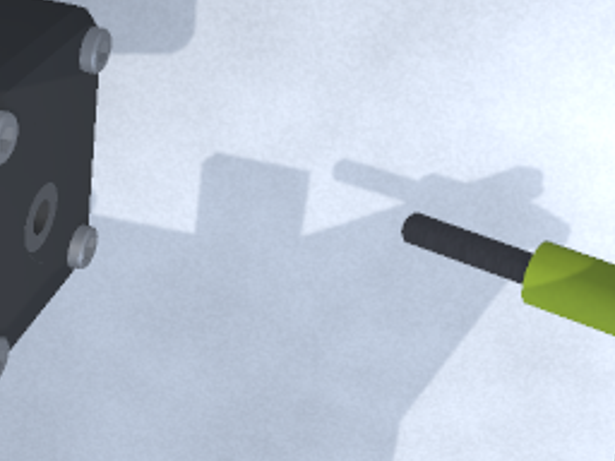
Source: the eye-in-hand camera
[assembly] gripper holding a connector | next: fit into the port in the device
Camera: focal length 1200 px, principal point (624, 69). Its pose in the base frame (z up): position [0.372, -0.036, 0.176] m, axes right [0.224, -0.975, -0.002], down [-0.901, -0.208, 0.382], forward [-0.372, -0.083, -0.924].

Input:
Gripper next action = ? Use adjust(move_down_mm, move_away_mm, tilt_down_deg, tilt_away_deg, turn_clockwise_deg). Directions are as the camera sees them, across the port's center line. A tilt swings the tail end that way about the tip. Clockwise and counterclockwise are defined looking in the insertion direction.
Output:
adjust(7.6, 4.8, -8, 20, 0)
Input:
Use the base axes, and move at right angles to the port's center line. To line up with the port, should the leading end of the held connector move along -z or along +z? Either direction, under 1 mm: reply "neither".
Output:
neither
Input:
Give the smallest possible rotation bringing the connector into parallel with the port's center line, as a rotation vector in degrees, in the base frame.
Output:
[21, 0, -4]
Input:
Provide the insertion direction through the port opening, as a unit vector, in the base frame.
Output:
[0.00, 1.00, 0.00]
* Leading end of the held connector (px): (407, 225)
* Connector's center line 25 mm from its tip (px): (589, 290)
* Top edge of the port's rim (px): (46, 199)
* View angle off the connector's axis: 66 degrees
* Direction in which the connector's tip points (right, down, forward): [-0.92, -0.27, 0.29]
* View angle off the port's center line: 71 degrees
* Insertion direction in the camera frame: [-0.97, -0.21, -0.08]
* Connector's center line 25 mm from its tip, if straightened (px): (602, 264)
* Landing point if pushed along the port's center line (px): (44, 153)
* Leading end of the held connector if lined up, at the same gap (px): (396, 286)
